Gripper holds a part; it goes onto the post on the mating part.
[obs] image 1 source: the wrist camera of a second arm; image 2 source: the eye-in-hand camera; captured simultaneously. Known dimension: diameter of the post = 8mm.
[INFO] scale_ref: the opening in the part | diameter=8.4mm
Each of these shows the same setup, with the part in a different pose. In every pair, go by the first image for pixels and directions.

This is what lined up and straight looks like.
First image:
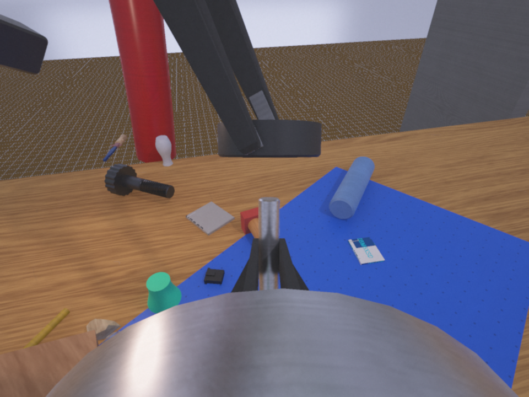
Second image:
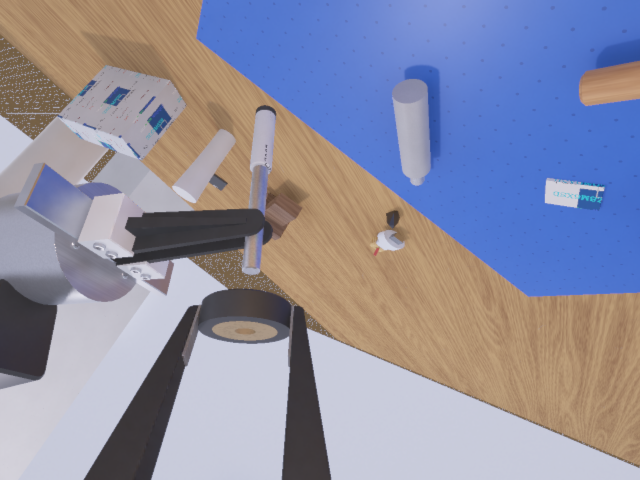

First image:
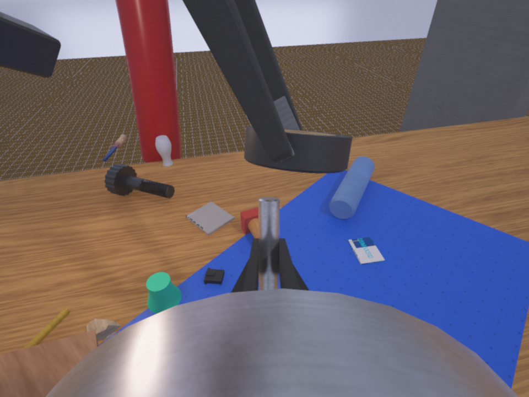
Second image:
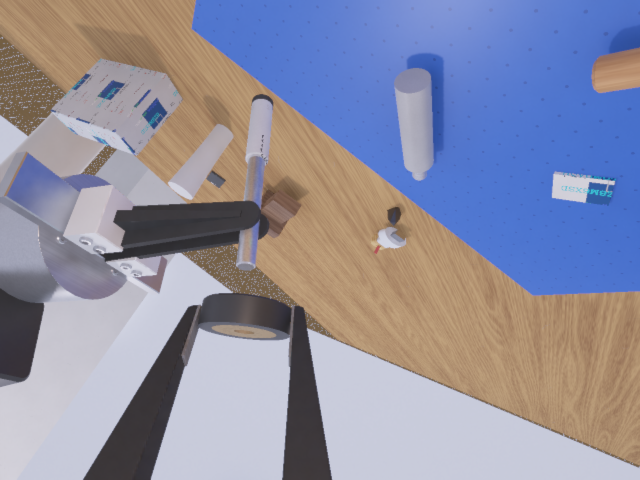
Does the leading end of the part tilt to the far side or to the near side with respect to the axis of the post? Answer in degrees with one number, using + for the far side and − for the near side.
6
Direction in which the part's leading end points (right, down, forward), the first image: [-0.09, 0.96, 0.27]
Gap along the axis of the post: 13.0 mm
